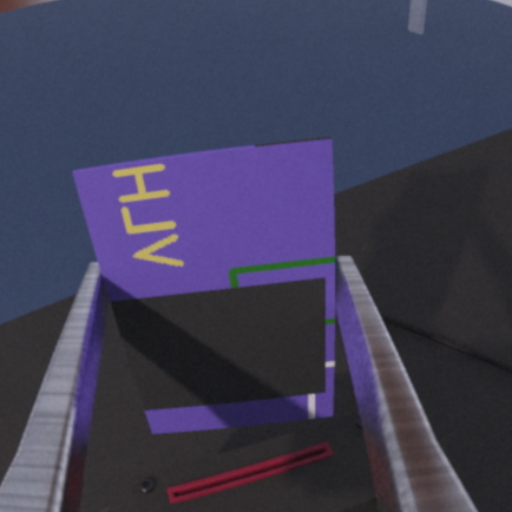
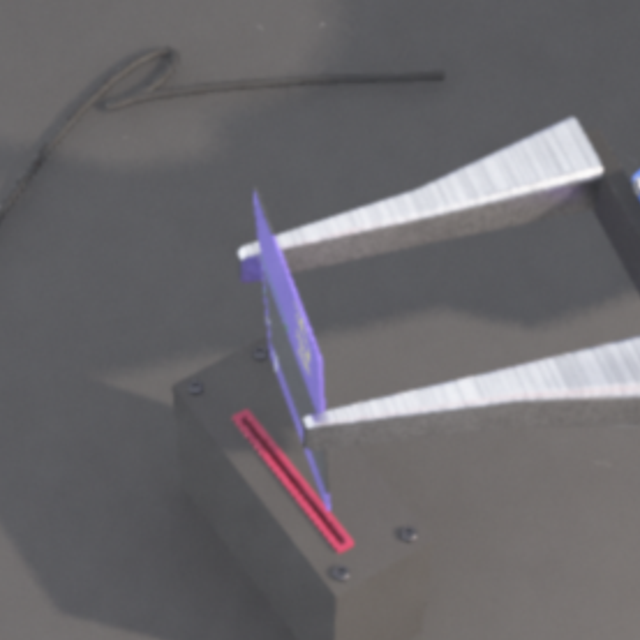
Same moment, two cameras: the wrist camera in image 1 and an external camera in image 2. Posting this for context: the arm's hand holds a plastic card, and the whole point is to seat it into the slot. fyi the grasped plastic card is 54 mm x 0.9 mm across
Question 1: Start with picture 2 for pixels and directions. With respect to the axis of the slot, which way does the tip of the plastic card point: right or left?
Right

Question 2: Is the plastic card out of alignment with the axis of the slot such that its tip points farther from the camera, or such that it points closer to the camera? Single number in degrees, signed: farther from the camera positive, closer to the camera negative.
+7

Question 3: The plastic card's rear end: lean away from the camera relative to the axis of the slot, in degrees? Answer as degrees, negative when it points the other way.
-7

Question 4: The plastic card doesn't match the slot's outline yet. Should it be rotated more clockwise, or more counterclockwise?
It should be rotated more counterclockwise.

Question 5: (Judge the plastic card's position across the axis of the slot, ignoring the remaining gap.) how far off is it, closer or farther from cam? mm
closer, 3 mm

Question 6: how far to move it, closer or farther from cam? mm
farther, 3 mm

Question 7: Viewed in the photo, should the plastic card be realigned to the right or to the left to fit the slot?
Left

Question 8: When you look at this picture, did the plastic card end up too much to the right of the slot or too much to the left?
right
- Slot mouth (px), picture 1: x=252, y=472
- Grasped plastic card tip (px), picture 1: x=242, y=425
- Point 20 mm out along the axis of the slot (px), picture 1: x=254, y=440
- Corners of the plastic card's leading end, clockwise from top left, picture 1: x=157, y=431, x=327, y=414, x=328, y=417, x=157, y=434
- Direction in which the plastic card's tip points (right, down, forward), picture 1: [0.14, 0.81, 0.57]
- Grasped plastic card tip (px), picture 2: x=299, y=431
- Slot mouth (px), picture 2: x=291, y=478
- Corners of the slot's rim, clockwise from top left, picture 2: x=240, y=419, x=246, y=416, x=345, y=540, x=339, y=543
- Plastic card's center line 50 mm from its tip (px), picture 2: x=292, y=344
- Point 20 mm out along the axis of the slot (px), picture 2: x=291, y=441
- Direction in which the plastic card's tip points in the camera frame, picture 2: [0.07, 0.46, 0.88]
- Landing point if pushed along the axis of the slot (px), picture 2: x=298, y=487
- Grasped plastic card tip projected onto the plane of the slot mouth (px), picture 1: x=241, y=475

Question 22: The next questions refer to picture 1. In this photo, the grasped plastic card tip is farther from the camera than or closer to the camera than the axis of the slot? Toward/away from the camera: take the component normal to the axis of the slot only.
Closer
